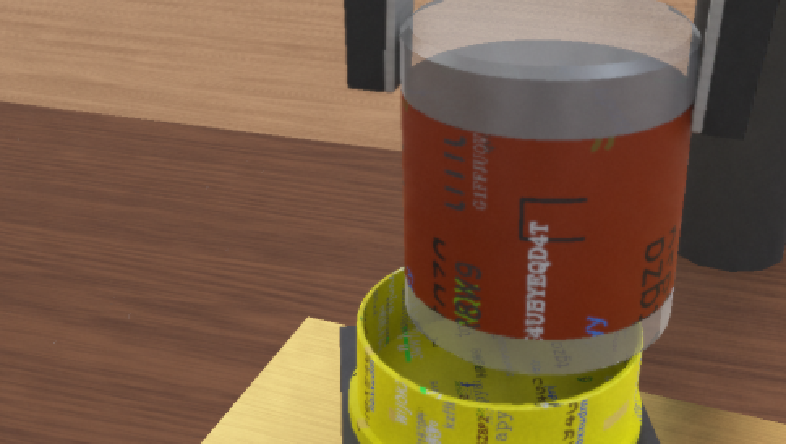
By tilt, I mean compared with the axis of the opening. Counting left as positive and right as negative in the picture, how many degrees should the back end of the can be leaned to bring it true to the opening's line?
-2°
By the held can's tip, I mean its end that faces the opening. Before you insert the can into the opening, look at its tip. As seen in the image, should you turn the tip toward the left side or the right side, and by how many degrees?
The left side, 2 degrees
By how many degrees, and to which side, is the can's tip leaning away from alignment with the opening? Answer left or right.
2 degrees, right
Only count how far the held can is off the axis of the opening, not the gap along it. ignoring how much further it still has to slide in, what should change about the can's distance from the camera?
make it closer
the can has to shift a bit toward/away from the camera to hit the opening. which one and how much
toward, 4.6 mm
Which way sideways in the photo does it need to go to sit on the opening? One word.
left
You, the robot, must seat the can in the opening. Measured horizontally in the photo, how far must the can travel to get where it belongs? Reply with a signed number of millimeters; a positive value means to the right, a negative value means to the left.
-8.4 mm
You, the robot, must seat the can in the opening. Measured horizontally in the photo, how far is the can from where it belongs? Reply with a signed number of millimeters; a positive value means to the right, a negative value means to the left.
+8.4 mm
